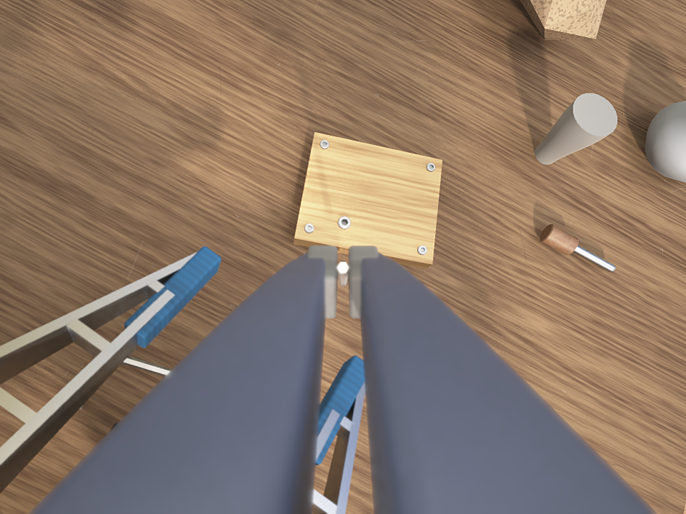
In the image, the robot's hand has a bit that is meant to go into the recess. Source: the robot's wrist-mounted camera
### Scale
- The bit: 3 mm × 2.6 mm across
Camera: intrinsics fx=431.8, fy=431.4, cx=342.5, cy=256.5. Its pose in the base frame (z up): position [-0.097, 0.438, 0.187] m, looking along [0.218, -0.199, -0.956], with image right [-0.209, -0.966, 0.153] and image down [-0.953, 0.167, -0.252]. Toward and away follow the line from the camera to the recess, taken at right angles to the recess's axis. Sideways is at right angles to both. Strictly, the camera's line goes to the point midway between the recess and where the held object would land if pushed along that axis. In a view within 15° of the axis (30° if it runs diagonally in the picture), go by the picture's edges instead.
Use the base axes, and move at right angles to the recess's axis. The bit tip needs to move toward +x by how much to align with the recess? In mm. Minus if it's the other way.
+27.1
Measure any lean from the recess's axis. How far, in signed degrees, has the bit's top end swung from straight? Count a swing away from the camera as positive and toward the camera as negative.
-12°
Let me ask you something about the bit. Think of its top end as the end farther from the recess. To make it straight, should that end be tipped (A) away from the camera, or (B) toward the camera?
A
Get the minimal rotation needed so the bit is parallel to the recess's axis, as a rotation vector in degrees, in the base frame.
[10, 6, 0]
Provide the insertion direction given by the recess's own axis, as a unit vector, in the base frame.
[0.00, 0.00, -1.00]
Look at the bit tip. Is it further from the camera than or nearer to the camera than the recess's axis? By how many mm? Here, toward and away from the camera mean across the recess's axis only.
nearer, 24.9 mm
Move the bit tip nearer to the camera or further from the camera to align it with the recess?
further
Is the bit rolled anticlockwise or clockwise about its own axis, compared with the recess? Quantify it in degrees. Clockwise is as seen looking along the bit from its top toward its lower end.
Can't tell exactly from this view: probably between 17° clockwise and 20° anticlockwise. A closer look or another angle would help.
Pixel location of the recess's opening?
(344, 222)
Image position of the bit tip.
(342, 283)
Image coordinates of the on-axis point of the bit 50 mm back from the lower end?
(342, 275)
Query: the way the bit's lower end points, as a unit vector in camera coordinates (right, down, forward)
[0.00, 0.11, 0.99]
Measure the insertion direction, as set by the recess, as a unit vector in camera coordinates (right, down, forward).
[-0.15, 0.25, 0.96]
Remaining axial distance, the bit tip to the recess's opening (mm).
2.5 mm
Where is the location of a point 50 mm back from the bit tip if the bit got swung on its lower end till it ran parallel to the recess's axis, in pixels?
(368, 251)
